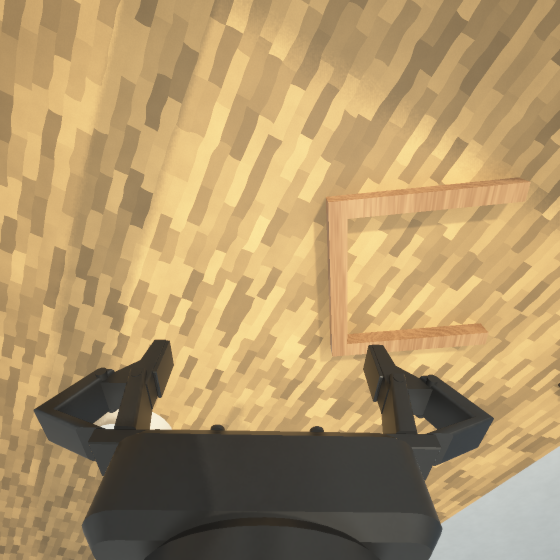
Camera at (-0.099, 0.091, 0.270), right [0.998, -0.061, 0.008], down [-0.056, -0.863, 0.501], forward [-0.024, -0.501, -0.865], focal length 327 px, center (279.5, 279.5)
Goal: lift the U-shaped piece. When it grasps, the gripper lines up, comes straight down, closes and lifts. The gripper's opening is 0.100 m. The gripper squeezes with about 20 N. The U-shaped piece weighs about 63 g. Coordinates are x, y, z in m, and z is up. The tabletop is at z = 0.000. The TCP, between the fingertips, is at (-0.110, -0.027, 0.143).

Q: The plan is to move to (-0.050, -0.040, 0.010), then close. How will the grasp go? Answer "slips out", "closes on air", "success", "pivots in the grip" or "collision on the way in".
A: success

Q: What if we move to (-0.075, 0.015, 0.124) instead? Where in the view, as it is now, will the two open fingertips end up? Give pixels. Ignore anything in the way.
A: (234, 259) and (433, 265)

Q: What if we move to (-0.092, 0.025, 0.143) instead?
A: (187, 260) and (415, 267)
